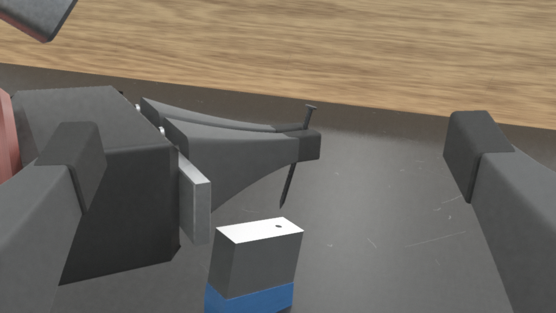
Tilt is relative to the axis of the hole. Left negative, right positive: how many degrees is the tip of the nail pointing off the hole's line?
-5.9°
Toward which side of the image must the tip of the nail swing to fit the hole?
Right
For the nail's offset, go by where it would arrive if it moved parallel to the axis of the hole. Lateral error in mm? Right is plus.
-1.0 mm
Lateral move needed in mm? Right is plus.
1.0 mm
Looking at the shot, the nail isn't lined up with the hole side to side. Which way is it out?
Left
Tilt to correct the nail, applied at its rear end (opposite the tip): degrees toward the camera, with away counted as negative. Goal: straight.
4.2°
